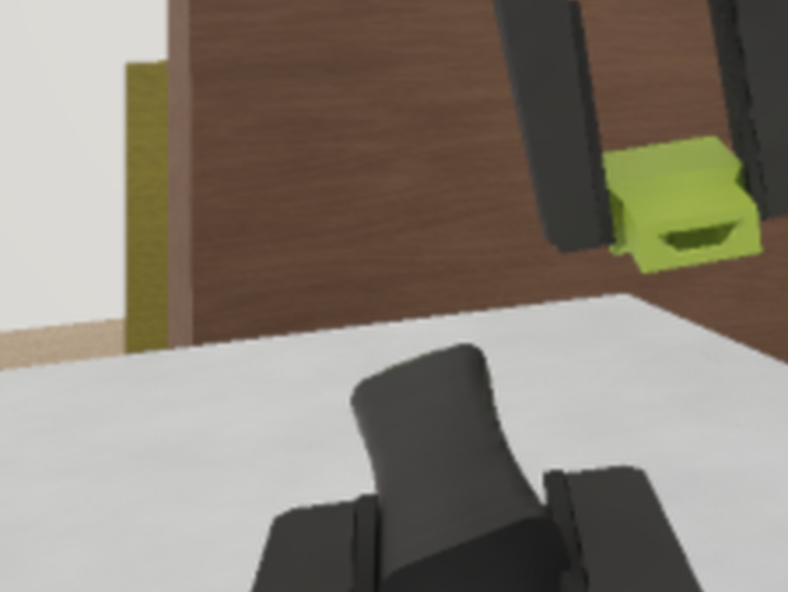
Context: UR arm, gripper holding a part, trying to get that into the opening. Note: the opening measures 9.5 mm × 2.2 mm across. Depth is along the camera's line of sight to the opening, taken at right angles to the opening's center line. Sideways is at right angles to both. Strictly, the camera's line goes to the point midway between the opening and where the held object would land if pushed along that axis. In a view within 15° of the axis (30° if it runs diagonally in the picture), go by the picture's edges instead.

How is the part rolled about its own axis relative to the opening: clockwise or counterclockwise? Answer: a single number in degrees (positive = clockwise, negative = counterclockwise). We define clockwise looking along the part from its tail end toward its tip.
-9
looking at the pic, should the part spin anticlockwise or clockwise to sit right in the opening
clockwise
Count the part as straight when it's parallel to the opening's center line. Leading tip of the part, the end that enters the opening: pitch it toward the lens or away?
Toward the lens
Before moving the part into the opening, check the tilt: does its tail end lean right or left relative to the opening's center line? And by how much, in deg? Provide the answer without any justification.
right, 5°
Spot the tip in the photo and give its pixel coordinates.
[413, 362]
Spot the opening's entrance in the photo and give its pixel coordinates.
[700, 239]
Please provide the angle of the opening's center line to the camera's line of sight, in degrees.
24°
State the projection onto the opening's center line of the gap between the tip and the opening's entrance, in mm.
11.2 mm
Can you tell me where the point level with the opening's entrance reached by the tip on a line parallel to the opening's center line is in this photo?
[409, 316]
